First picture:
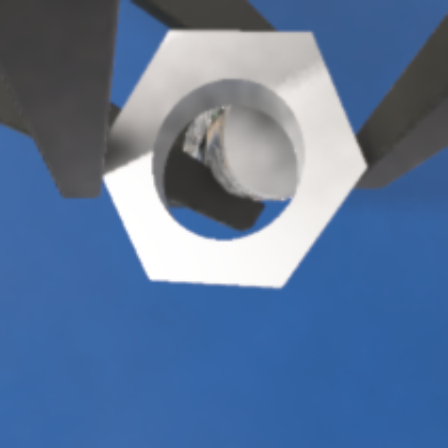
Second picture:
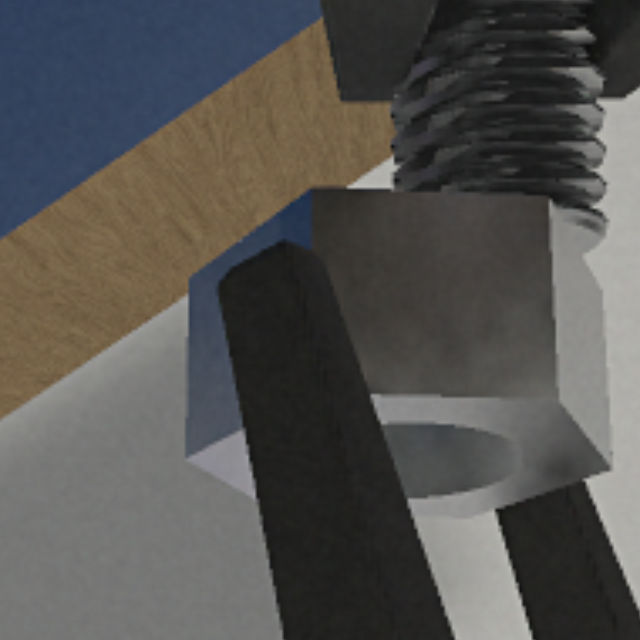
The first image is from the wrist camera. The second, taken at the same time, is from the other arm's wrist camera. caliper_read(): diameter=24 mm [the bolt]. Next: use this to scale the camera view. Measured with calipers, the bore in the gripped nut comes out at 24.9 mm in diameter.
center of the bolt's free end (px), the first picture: [280, 134]
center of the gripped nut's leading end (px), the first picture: [229, 177]
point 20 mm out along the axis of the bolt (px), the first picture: [309, 124]
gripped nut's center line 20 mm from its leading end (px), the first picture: [227, 162]
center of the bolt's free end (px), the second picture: [499, 247]
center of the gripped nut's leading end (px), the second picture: [397, 281]
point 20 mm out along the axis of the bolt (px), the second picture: [503, 428]
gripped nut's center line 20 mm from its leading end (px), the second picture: [401, 460]
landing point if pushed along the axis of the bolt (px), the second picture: [396, 237]
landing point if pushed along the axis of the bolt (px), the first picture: [225, 178]
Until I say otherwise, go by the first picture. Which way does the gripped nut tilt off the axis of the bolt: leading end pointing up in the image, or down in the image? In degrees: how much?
down, 5°
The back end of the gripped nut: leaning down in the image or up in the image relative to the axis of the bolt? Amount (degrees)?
up, 5°
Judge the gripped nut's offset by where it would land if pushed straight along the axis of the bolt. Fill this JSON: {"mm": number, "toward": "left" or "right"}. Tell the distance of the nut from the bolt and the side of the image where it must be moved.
{"mm": 10.2, "toward": "right"}
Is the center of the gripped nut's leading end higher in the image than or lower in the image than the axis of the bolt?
lower
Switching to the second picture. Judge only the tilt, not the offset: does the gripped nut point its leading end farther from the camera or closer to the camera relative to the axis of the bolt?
farther
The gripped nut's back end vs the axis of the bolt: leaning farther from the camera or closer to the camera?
closer
